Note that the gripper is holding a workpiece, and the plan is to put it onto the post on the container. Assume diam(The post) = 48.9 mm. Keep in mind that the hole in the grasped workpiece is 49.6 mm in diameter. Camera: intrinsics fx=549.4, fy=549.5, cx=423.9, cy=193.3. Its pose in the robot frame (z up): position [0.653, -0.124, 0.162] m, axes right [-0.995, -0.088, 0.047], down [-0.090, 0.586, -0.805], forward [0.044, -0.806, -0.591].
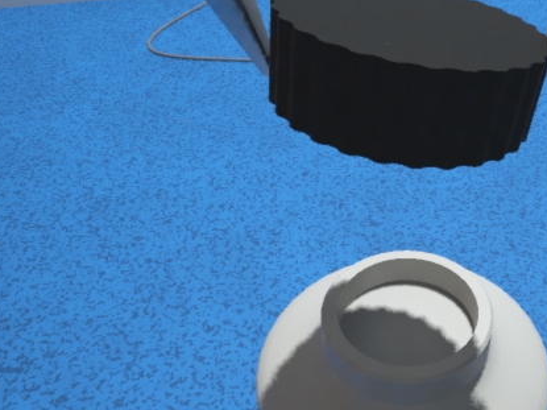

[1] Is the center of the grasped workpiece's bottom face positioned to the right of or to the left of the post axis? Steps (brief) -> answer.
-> Leading end at (401, 102), post at (408, 306)
Gap along the axis ≈ 63.9 mm
Pushed straight on, it lands at (396, 306)
Its miss has a component of 11.4 px left
Scale that way ≈ 3.54 px/mm
Offset = 11.4 / 3.54 = 3.2 mm
Answer: Left
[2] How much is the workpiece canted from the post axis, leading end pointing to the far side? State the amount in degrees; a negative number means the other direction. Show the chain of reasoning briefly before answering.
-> Leading end at (401, 102)
10 mm back along its center line: (409, 57)
If it were straight, that would be at (402, 57)
The difference has a component of 1.2 px to the far side
At about 1.93 px/mm, that's 1.2 / 1.93 = 0.6 mm
Its rear end leans asin(0.6 / 10) = 3° that way, so its leading end points to the near side
Answer: -3
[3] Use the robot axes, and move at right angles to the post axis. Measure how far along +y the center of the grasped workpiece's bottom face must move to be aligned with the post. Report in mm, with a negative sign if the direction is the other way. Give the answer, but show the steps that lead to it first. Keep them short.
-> Move right ≈ 3.2 mm, along [-1.00, -0.10, 0.00]
Move to the far side ≈ 0.2 mm, along [0.10, -1.00, 0.00]
y: 3.2 × -0.1 + 0.2 × -1.0 = -0.5 mm
Answer: -0.5
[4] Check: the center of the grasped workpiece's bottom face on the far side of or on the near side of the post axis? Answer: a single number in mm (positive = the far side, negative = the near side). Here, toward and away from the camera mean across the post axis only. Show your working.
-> Leading end at (401, 102), post at (408, 306)
Gap along the axis ≈ 63.9 mm
Pushed straight on, it lands at (396, 306)
Its miss has a component of 0.5 px to the near side
Scale that way ≈ 2.68 px/mm
Offset = 0.5 / 2.68 = 0.2 mm
Answer: -0.2
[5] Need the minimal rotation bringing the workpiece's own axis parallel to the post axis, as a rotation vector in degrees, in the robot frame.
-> [-4, 7, 0]
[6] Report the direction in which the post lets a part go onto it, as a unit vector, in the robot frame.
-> [0.00, 0.00, -1.00]
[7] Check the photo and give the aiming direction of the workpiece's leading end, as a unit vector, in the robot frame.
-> [0.12, 0.07, -0.99]
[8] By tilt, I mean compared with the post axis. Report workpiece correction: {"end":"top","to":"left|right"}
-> {"end":"top","to":"left"}
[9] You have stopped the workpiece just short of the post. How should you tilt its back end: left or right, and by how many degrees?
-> Left, 7°
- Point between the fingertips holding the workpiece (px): (408, 70)
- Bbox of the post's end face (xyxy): [324, 251, 490, 377]
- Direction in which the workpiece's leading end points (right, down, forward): [-0.17, 0.83, 0.53]
